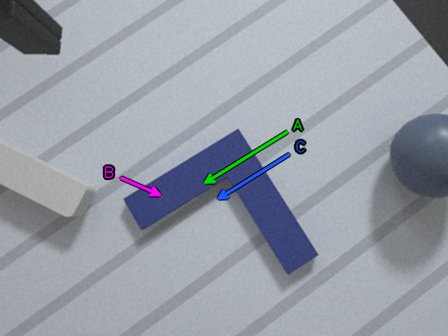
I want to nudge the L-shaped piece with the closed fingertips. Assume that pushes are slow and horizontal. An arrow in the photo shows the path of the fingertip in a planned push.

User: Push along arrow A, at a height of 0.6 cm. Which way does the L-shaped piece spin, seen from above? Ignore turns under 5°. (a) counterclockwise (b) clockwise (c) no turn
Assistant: a
